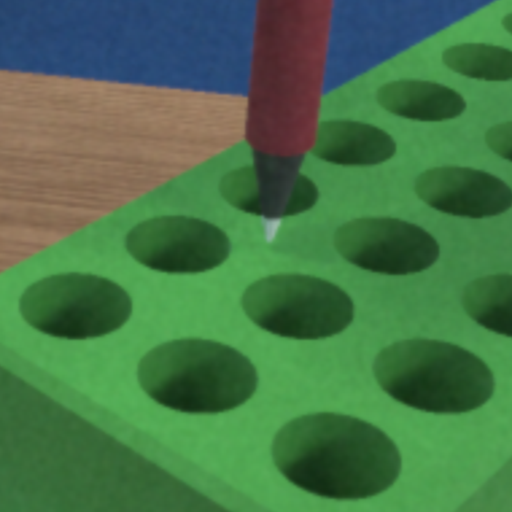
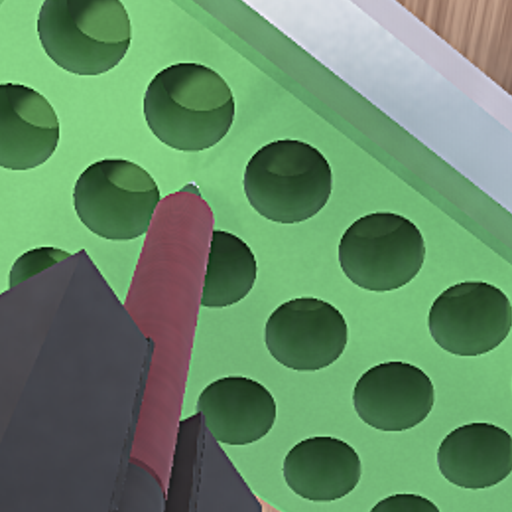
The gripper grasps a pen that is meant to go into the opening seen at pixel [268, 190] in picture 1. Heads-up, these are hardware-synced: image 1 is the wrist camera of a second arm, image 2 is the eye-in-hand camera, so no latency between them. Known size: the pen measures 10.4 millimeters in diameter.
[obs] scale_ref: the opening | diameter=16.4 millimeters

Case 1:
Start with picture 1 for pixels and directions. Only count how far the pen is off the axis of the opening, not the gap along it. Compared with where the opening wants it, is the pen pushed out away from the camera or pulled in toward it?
Pulled in

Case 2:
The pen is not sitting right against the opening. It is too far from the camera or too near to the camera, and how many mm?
Too near to the camera, by 17 mm.
